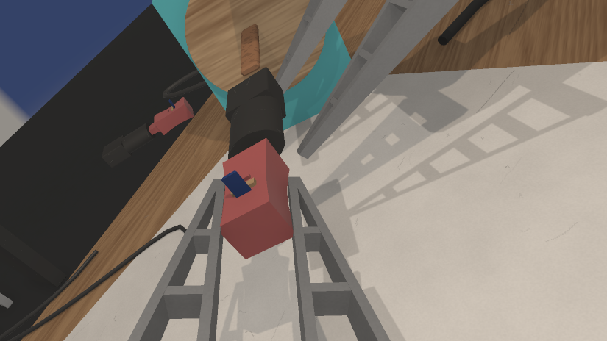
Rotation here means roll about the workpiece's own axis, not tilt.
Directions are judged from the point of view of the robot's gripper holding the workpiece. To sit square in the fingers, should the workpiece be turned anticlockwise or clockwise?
Clockwise
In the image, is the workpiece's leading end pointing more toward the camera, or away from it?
Away
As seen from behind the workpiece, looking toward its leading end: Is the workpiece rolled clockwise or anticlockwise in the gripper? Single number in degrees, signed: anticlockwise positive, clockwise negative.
31.8
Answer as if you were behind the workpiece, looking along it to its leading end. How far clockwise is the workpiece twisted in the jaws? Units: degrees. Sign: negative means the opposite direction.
-31.8
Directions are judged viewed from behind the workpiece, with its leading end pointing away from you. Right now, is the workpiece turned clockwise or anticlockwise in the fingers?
Anticlockwise
